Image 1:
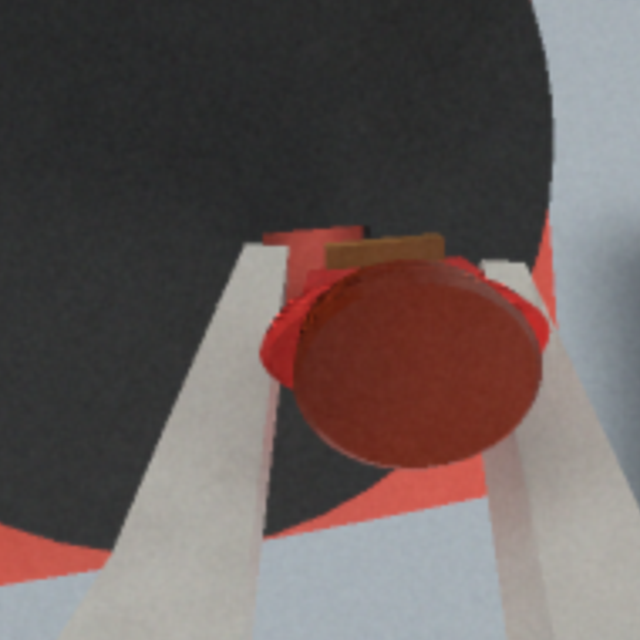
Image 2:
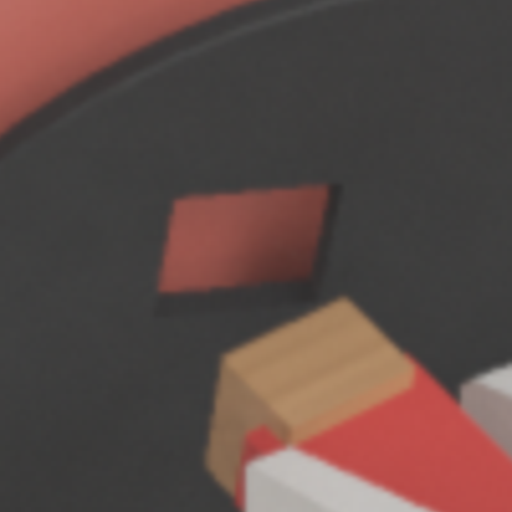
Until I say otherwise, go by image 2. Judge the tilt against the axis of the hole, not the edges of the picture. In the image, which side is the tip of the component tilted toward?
Left
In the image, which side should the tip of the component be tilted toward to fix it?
Right
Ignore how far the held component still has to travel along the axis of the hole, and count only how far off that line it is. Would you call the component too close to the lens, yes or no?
Yes
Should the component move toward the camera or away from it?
away
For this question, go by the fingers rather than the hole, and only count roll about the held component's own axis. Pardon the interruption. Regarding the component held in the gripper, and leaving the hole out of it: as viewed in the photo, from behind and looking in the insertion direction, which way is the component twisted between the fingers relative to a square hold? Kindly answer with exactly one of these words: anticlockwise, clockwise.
anticlockwise
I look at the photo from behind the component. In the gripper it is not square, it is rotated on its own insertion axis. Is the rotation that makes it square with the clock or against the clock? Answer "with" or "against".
with
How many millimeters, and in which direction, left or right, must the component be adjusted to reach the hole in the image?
1.5 mm, right
